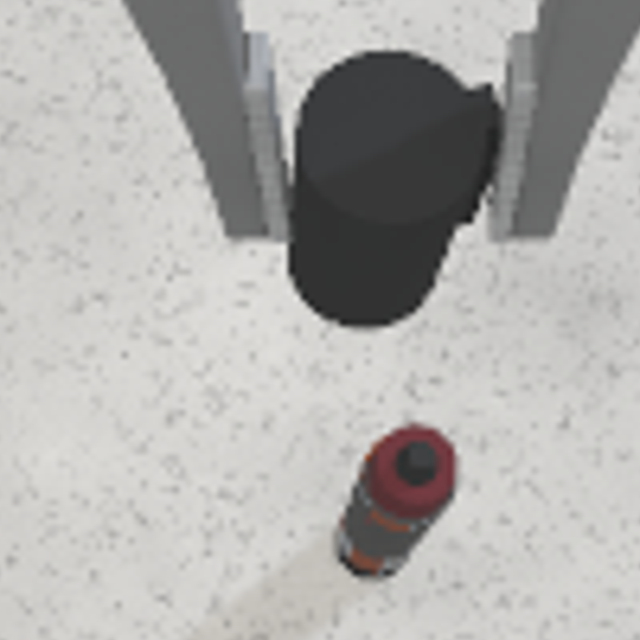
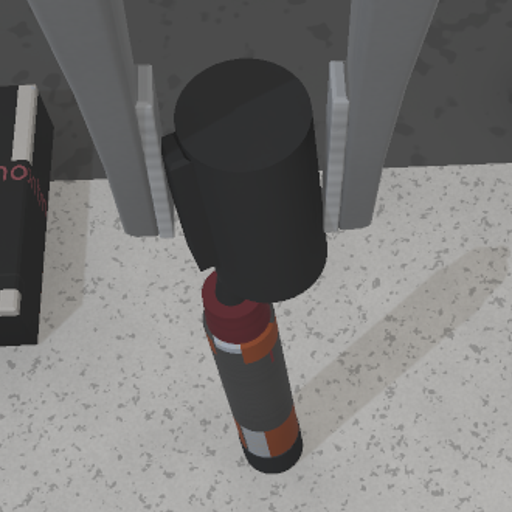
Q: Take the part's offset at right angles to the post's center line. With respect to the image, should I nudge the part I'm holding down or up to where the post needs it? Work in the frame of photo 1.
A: down
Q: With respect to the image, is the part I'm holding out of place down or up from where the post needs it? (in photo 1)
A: up
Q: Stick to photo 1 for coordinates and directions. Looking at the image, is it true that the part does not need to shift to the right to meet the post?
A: No
